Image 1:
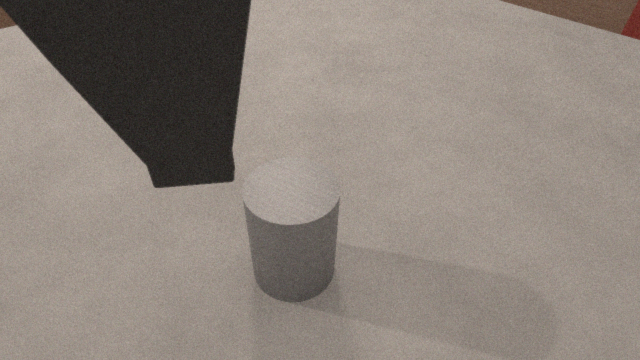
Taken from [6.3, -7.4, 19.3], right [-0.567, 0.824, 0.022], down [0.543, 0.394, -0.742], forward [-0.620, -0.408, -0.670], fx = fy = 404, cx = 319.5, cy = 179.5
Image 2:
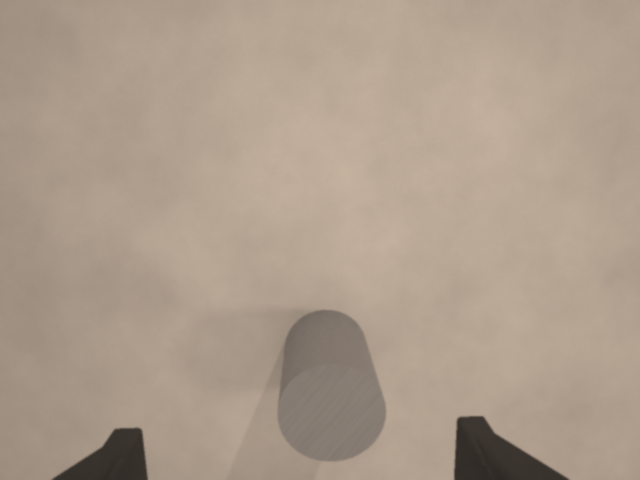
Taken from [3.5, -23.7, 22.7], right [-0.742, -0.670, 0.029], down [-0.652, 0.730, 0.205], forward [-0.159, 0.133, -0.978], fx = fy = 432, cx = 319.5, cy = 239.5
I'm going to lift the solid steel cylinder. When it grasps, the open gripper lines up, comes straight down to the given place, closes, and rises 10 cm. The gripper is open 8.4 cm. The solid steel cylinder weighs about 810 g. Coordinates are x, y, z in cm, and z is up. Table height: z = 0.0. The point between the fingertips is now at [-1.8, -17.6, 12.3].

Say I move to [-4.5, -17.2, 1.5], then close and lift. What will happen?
It's held firmly, and lifts cleanly.

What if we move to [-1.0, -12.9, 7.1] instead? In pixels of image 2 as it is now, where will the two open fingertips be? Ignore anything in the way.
[104, 434] and [314, 427]

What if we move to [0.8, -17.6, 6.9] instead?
[143, 321] and [361, 315]
